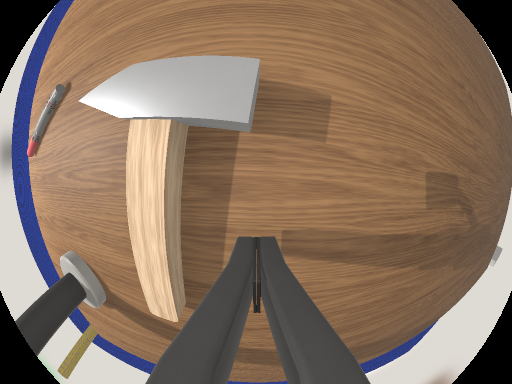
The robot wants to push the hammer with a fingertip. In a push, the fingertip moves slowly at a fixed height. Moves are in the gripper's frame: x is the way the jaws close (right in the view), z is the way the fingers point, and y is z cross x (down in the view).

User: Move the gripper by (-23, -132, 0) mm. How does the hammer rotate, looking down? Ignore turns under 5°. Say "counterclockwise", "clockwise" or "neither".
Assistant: counterclockwise

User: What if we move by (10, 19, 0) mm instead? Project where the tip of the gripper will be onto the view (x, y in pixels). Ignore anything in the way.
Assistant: (273, 275)

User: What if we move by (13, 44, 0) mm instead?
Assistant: (275, 301)

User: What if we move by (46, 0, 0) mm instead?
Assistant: (332, 247)

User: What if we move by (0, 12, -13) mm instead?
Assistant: (256, 282)

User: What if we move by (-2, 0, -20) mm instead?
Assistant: (251, 275)

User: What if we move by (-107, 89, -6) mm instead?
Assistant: (146, 319)
